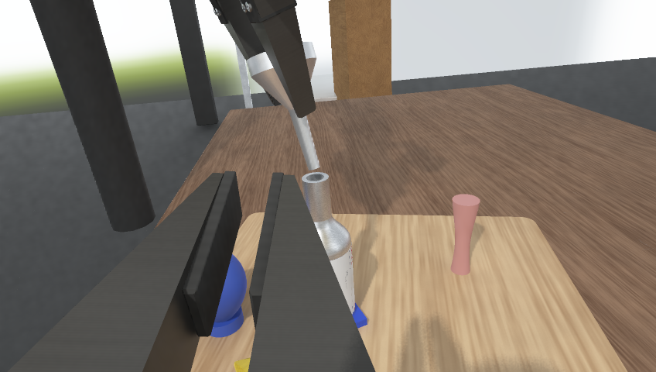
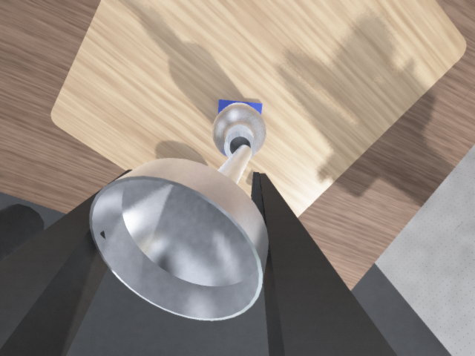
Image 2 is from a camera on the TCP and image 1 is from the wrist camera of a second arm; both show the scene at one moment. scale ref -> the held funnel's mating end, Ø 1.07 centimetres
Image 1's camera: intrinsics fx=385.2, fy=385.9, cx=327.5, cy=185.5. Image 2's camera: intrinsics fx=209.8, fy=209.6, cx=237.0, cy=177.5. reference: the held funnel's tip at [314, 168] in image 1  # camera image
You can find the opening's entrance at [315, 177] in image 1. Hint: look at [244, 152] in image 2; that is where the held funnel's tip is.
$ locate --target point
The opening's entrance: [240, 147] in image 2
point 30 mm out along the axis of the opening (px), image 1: [311, 136]
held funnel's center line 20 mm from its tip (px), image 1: [305, 140]
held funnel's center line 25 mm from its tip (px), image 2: [232, 169]
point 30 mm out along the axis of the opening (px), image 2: [240, 161]
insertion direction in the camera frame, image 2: [0.00, -0.36, 0.93]
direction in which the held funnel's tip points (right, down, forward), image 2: [0.25, -0.43, 0.86]
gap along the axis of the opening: 0.008 m
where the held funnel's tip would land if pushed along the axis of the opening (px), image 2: [244, 149]
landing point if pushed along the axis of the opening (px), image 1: [315, 178]
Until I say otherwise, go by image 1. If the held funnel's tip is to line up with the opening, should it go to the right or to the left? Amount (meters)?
0.000 m
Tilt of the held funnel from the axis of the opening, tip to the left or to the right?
right
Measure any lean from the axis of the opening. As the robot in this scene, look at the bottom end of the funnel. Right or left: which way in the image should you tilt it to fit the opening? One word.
left
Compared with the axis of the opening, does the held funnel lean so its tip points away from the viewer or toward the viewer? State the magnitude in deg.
11° toward
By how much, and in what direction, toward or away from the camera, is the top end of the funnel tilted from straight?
11° away from the camera
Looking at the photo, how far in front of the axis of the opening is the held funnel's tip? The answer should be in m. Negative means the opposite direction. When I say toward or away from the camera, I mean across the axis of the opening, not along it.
0.003
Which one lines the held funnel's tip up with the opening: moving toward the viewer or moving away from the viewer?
away
